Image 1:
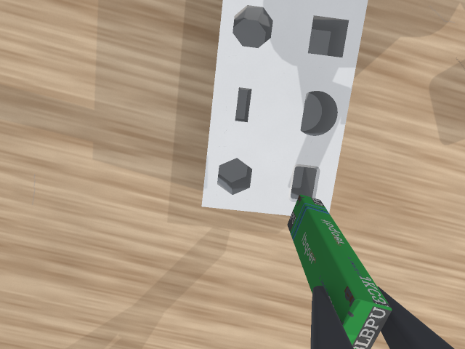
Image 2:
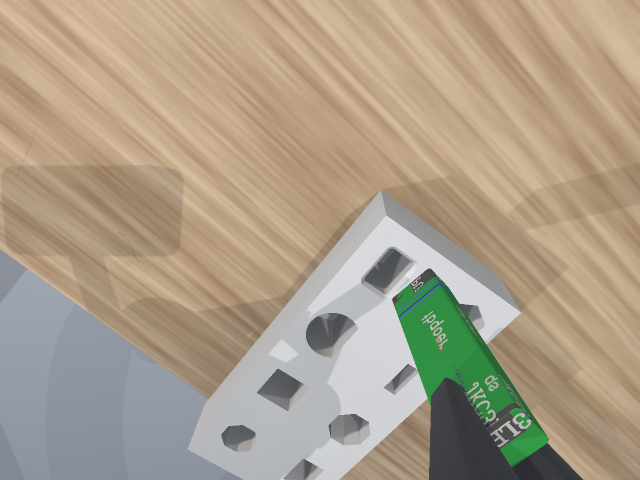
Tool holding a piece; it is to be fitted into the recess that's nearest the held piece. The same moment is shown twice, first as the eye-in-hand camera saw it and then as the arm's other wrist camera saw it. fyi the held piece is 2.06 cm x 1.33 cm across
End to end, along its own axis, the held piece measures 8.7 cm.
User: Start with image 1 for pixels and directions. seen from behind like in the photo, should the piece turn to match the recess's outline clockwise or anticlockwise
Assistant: anticlockwise

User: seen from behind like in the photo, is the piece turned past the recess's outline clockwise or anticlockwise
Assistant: clockwise

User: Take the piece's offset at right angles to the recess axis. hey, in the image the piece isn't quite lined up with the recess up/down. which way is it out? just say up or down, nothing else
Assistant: down

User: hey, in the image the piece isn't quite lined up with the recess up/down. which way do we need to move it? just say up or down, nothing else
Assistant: up

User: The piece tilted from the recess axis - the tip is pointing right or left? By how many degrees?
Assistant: Right, 1°

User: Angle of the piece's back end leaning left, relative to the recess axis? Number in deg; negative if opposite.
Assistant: +1

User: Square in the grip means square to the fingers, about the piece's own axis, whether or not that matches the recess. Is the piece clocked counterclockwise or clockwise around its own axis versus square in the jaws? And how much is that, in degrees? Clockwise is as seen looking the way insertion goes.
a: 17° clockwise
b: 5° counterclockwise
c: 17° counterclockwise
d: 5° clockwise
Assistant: a

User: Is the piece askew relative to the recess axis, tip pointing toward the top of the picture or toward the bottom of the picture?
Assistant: Up

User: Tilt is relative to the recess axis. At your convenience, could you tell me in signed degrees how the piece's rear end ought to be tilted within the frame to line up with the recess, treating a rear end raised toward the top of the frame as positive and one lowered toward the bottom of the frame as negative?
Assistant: +7°

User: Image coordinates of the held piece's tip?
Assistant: x=303, y=213

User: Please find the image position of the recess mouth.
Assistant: x=304, y=184

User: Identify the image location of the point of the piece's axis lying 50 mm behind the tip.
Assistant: x=328, y=263

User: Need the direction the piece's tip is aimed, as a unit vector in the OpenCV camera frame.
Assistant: [-0.02, -0.32, 0.95]

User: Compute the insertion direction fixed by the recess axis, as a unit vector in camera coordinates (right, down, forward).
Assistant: [-0.03, -0.21, 0.98]

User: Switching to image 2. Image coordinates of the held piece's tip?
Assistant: x=420, y=294

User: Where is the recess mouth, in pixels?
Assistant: x=389, y=273

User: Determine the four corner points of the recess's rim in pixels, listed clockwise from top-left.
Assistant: x=391, y=248, x=415, y=265, x=386, y=297, x=362, y=281

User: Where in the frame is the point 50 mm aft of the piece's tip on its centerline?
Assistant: x=454, y=361

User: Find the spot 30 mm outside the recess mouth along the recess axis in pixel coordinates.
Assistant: x=394, y=307

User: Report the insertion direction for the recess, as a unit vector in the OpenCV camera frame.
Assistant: [0.05, -0.40, 0.91]

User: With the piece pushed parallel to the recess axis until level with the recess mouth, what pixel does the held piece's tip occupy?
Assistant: x=411, y=263

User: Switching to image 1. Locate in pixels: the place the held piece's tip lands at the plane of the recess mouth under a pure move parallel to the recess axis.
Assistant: x=293, y=199
